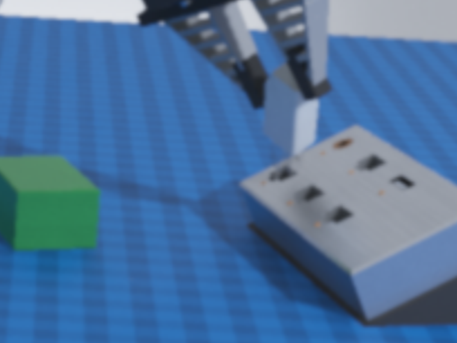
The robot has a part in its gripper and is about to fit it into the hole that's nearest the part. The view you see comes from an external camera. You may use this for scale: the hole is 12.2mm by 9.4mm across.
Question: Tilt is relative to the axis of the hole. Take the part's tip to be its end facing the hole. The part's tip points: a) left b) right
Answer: a

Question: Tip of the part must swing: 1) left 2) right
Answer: 2

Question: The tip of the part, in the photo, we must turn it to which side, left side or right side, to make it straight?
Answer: right

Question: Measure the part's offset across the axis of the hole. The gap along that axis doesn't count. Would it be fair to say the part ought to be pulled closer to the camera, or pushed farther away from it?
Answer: pushed

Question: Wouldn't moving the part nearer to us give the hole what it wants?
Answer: No

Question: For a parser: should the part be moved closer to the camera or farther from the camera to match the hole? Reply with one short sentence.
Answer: It should be moved farther from the camera.

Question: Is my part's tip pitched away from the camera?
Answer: Yes.

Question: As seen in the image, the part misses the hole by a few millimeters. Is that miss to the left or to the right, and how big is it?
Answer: To the right, 2.6 mm

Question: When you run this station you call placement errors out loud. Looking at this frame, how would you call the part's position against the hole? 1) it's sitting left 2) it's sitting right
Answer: 2

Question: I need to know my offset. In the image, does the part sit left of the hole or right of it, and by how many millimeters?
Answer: Right of it, 2.6 mm
